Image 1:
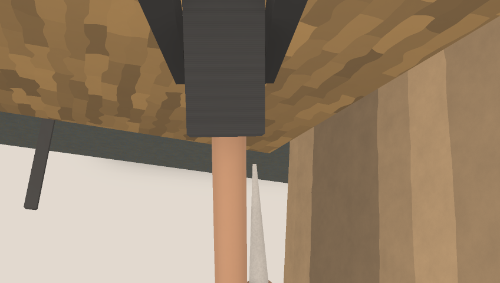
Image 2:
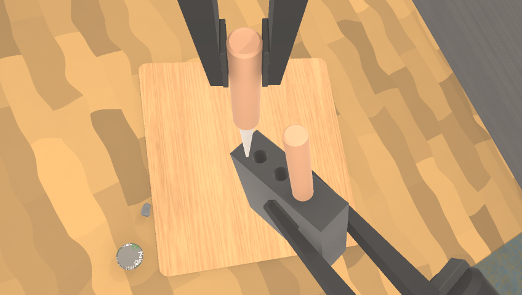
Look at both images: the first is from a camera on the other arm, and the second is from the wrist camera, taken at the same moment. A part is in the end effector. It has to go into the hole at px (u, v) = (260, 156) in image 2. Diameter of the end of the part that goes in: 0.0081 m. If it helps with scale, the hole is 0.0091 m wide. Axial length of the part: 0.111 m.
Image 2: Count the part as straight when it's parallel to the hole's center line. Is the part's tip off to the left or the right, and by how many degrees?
The left, 5.7°
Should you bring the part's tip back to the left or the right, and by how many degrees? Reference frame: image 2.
The right, 5.7°
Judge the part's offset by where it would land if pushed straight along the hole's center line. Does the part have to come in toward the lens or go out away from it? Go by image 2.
out
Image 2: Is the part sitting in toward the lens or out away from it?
in
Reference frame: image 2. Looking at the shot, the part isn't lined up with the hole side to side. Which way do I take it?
Right
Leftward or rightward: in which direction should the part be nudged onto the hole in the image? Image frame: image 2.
Rightward
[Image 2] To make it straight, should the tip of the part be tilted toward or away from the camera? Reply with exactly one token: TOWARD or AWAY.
TOWARD
